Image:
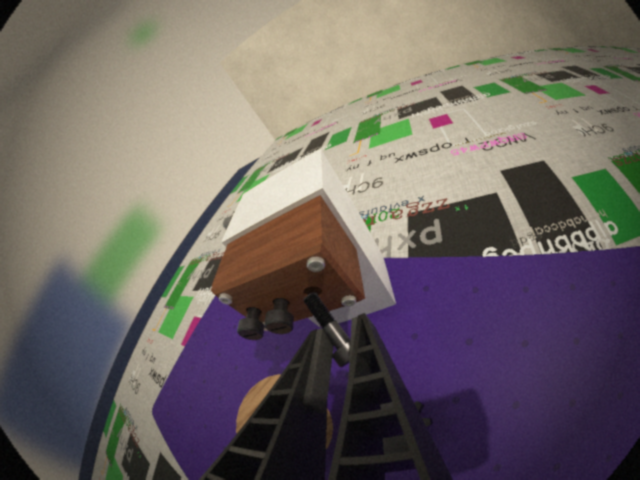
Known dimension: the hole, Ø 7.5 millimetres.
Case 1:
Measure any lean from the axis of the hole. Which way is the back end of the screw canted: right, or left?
It's canted right.

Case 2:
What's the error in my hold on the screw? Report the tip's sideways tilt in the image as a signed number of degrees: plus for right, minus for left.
-32.4°

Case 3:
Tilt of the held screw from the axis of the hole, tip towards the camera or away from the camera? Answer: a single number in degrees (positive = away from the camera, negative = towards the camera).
-10.8

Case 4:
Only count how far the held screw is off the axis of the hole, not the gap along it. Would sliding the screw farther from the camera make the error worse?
No

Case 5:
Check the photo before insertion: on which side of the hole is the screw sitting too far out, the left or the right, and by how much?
The left, 1.3 mm

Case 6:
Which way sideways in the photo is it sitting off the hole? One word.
left
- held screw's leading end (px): (309, 297)
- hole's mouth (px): (313, 292)
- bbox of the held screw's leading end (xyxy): [303, 292, 316, 301]
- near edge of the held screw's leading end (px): (310, 293)
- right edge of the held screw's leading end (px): (316, 293)
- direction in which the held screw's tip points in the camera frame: [-0.55, -0.65, 0.52]
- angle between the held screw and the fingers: 46.7°
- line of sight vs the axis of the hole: 54.0°
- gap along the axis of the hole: 3.8 mm
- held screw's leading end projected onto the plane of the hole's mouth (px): (309, 288)
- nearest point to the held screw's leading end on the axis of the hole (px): (313, 300)
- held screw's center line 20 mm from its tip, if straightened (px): (309, 346)
